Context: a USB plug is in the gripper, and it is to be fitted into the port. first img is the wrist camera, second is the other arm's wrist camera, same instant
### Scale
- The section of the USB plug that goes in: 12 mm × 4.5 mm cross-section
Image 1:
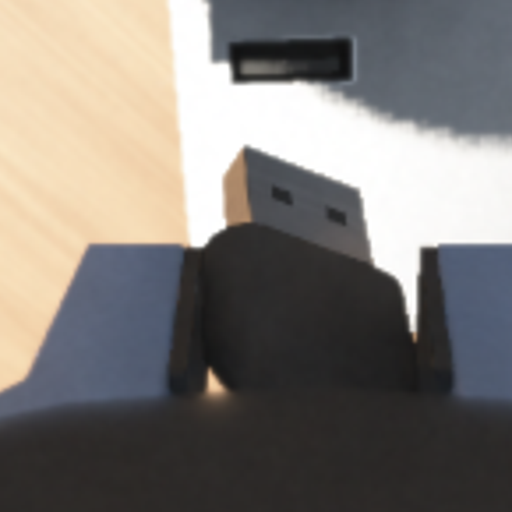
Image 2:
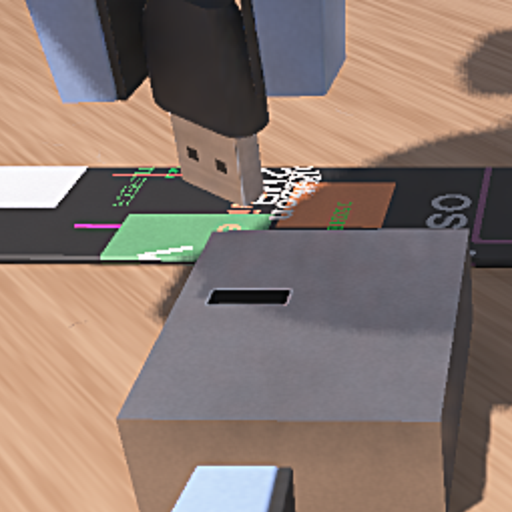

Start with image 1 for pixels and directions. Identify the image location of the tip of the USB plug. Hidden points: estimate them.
(291, 182)
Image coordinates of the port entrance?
(290, 61)
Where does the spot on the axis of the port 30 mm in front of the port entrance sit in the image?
(294, 214)
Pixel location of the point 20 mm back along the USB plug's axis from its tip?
(311, 343)
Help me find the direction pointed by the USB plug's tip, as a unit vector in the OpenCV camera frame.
[-0.09, -0.67, 0.74]
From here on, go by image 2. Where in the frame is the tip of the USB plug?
(223, 187)
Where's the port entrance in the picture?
(249, 297)
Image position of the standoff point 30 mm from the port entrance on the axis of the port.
(217, 107)
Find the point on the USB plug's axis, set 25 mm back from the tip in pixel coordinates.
(196, 21)
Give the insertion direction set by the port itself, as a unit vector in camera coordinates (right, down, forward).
[0.05, 0.79, 0.61]
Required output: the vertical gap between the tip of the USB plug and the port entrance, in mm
19.4 mm
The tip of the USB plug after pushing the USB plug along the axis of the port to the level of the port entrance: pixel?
(243, 306)
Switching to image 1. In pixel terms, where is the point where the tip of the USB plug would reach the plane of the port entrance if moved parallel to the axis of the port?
(289, 88)
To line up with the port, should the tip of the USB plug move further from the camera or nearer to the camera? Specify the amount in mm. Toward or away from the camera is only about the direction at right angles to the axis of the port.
nearer, 2.8 mm
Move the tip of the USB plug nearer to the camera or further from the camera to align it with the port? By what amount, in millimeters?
nearer, 2.8 mm
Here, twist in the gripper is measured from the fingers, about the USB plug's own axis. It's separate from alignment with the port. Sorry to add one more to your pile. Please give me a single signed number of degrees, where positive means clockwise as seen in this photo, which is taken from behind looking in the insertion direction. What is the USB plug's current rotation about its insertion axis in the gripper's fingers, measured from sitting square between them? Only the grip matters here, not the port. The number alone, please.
29
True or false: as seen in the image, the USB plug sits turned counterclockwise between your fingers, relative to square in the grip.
False
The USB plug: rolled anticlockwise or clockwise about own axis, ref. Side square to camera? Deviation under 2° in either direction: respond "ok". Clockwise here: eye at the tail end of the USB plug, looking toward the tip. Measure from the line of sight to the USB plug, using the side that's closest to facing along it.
clockwise
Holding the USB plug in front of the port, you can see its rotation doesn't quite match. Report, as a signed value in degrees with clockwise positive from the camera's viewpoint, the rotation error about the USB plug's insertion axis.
+31 degrees
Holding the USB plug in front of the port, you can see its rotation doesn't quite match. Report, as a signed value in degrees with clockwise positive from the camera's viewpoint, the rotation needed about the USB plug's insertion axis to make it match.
-31 degrees
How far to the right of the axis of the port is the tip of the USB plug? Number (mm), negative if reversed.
-0.2
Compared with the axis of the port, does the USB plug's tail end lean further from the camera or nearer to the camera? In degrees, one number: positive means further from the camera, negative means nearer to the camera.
10
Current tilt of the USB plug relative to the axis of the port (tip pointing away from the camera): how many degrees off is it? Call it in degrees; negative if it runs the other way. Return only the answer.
-10
